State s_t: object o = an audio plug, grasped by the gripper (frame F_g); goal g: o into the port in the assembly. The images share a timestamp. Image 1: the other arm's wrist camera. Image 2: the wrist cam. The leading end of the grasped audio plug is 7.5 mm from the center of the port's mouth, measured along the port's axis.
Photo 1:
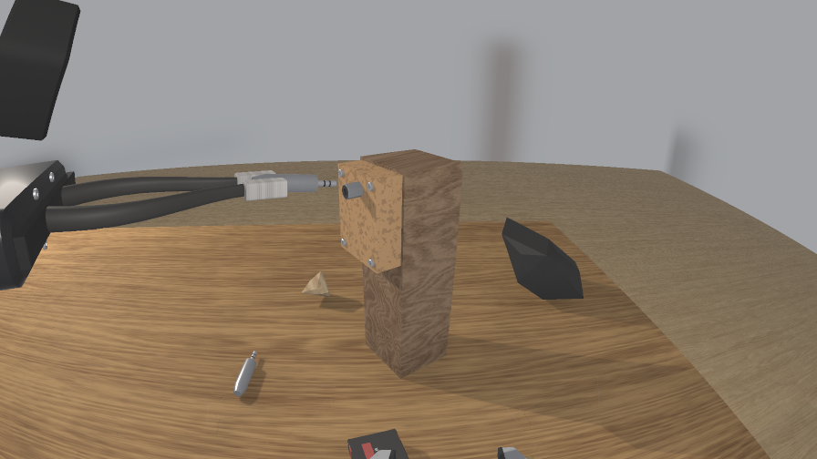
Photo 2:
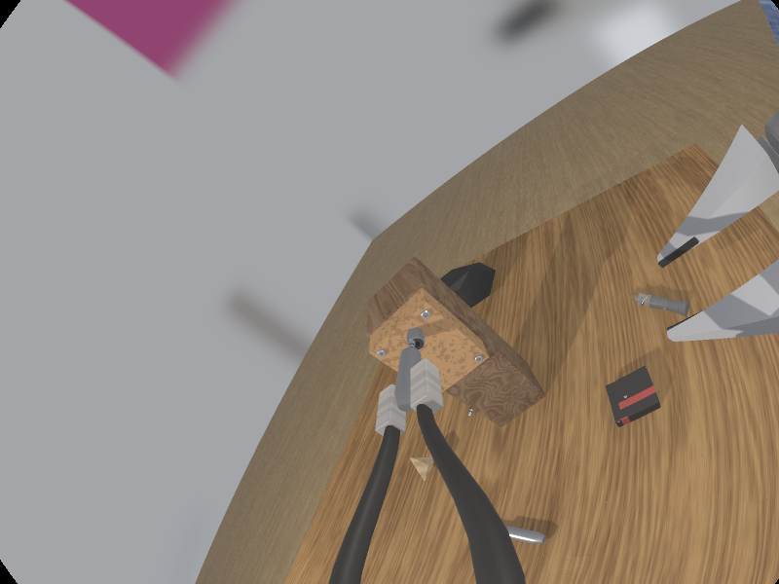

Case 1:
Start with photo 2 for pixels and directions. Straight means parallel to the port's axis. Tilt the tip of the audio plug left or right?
Left
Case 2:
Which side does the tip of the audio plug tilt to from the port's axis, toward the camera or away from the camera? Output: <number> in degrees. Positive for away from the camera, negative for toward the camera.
9
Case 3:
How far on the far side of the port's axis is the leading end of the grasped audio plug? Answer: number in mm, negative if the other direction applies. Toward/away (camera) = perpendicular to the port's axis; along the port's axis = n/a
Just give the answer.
-8
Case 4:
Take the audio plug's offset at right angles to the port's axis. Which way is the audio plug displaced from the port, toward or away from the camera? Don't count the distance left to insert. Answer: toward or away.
toward
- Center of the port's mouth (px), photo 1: (345, 192)
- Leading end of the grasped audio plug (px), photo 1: (335, 183)
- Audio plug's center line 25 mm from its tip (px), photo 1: (296, 183)
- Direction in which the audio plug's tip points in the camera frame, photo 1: [0.78, -0.05, 0.63]
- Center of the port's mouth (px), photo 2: (416, 344)
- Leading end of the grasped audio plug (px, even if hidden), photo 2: (412, 342)
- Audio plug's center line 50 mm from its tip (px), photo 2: (406, 403)
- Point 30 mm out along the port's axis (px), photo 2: (422, 380)
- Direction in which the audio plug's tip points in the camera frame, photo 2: [0.09, -0.34, 0.94]
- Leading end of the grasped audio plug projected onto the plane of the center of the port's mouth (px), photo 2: (410, 334)
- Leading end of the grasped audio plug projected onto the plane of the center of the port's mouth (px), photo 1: (347, 181)
